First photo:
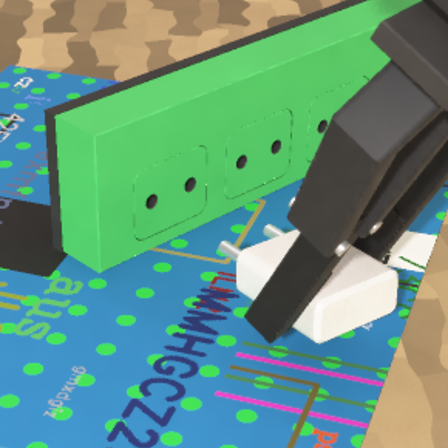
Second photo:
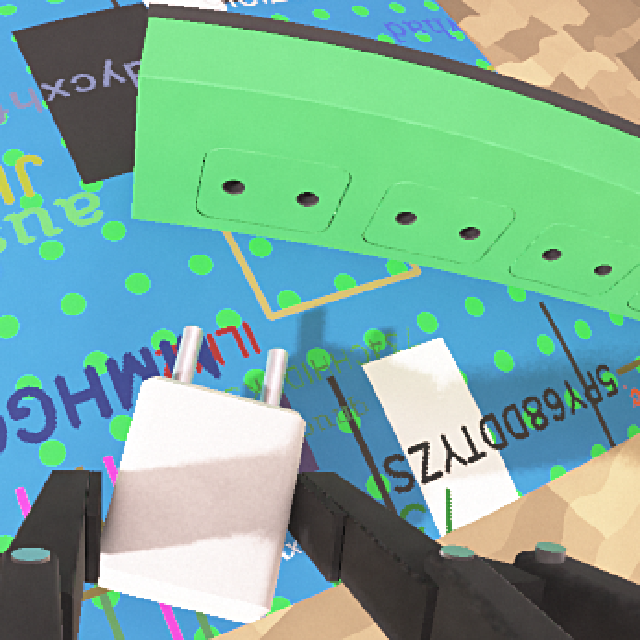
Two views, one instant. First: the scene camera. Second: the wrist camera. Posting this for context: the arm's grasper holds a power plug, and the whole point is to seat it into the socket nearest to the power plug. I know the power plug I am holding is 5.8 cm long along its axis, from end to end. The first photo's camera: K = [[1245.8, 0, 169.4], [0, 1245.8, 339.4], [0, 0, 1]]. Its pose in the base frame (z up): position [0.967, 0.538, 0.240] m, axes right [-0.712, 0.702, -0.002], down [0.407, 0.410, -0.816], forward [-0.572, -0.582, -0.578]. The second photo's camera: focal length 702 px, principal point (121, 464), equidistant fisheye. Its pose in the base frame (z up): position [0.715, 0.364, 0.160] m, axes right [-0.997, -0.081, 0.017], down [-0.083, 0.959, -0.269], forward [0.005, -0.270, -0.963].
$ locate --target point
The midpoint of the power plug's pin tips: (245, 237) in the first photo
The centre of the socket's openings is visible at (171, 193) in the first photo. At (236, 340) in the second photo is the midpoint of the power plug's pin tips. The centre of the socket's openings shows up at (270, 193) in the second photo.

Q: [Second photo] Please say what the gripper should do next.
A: Swing the power plug's tail end 7 degrees right and 4 degrees farther from the camera, pivoting on its tip. Move the power plug 6.4 mm right and 4.8 mm farther from the camera. Then push it straight in.
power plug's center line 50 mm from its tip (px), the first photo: (343, 298)
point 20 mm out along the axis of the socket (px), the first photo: (209, 213)
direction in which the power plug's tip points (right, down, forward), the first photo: [-0.57, -0.44, 0.70]
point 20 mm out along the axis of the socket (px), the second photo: (269, 257)
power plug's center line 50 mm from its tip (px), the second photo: (186, 564)
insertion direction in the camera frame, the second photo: [0.12, -0.96, 0.27]
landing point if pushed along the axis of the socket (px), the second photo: (245, 179)
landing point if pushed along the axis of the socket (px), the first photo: (156, 190)
